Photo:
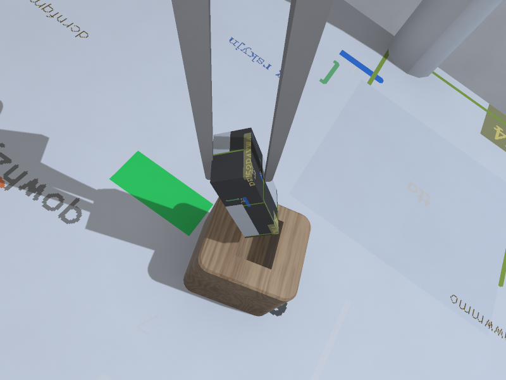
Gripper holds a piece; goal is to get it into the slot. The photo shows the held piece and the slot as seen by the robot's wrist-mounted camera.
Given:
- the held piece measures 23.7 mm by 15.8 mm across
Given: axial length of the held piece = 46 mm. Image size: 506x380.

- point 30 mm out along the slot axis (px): x=282, y=214
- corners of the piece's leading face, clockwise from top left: x=245, y=195, x=277, y=190, x=278, y=233, x=245, y=238
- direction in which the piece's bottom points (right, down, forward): [0.27, 0.54, 0.80]
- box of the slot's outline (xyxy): [235, 207, 283, 269]
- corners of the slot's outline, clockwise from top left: x=249, y=207, x=283, y=221, x=271, y=269, x=235, y=255
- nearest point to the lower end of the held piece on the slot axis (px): x=272, y=225

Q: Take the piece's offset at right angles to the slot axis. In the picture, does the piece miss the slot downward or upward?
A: It misses upward in the picture.

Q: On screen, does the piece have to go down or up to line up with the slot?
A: Down
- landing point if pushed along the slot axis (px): x=250, y=226
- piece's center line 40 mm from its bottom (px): x=235, y=163

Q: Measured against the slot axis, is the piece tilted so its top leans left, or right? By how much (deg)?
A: left, 34°

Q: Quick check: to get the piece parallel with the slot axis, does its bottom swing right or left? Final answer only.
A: left
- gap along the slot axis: 17 mm

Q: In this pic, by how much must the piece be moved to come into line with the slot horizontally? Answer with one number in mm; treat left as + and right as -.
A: -5 mm

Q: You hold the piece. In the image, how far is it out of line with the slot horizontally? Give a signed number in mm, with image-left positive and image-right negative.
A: +5 mm
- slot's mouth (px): x=260, y=237

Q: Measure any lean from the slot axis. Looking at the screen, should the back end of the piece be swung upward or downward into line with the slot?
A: downward

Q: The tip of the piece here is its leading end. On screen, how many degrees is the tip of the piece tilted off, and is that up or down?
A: 6°, down

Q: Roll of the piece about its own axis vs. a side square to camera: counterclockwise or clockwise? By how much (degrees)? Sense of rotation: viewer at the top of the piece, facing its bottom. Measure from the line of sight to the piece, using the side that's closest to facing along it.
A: clockwise, 22°
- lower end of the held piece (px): x=261, y=213

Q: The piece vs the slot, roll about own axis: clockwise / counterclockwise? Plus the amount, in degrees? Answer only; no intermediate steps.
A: counterclockwise, 16°

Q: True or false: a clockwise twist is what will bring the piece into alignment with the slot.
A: True
